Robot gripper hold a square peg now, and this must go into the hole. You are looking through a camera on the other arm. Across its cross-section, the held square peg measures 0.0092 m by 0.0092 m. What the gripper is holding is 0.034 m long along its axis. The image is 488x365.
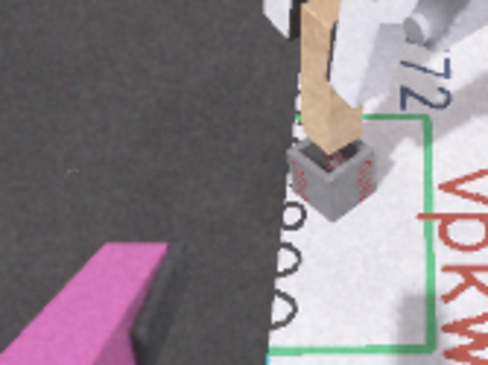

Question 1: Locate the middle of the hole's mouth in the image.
(330,148)
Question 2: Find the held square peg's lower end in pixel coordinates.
(331,134)
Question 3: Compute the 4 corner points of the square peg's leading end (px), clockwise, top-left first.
(301,131), (334,114), (361,137), (328,156)
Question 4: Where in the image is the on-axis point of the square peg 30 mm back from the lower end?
(334,25)
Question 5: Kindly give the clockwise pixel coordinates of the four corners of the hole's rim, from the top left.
(299,149), (331,126), (361,148), (328,172)
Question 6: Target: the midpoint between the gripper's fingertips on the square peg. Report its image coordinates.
(326,49)
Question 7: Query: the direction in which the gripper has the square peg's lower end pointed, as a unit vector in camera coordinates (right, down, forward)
[-0.11, 0.65, 0.75]
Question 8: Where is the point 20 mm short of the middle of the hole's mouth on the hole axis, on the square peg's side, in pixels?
(323,82)
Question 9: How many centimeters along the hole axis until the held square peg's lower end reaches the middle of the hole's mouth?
0.47 cm
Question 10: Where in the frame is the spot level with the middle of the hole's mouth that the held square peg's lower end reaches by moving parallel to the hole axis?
(333,149)
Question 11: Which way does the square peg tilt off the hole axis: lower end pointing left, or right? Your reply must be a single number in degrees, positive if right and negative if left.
-5
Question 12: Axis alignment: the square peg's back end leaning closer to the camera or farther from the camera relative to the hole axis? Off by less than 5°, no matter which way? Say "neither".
neither
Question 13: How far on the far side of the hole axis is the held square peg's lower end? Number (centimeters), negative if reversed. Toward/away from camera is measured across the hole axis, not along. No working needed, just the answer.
-0.02
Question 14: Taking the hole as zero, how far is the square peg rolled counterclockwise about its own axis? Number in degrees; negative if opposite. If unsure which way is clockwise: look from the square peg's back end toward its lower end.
-3
